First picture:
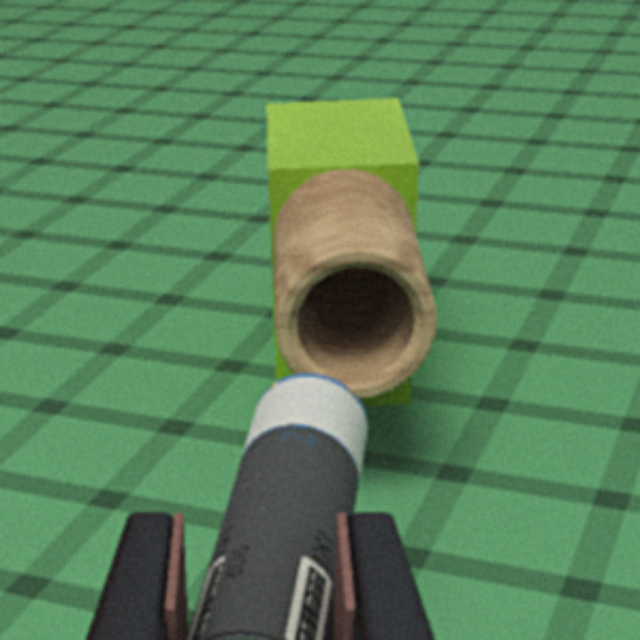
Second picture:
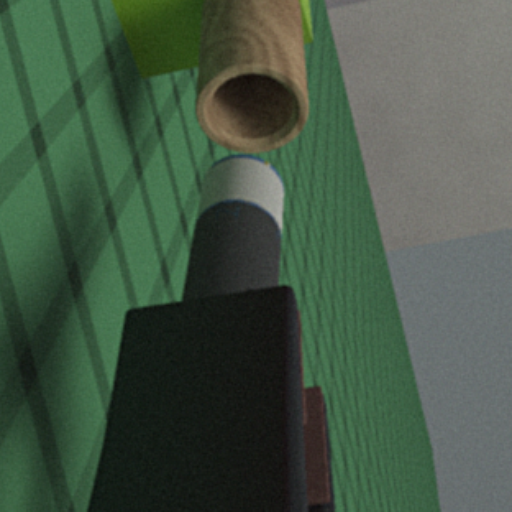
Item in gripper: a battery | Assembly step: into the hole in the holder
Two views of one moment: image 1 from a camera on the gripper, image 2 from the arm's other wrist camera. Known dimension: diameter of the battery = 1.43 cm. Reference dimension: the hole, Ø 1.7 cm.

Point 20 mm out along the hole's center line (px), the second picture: (252, 183)
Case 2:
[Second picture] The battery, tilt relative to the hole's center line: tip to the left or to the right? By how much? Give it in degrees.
Right, 4°
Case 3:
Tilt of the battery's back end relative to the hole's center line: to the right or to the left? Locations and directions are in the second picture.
Left
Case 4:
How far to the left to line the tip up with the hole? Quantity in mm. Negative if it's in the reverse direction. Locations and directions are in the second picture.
-2
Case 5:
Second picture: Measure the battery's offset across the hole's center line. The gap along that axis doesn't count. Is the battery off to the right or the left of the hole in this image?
The left
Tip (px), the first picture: (311, 422)
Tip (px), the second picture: (242, 187)
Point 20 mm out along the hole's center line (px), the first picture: (365, 391)
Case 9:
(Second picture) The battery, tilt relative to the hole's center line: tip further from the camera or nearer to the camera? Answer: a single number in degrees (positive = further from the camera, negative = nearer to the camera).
8
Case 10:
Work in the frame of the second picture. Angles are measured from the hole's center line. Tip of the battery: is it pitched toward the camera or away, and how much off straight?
Away, 8°
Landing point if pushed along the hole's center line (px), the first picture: (304, 327)
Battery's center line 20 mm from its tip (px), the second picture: (233, 268)
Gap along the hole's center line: 28 mm
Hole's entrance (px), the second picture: (251, 111)
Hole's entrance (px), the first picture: (356, 327)
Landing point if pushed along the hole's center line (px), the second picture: (243, 82)
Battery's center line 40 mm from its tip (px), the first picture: (265, 622)
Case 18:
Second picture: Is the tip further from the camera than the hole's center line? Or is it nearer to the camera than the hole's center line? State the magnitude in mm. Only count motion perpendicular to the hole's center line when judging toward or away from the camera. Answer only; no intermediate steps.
Nearer, 7 mm
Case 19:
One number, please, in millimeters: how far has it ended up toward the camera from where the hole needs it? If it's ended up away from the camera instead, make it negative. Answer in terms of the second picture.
+7 mm
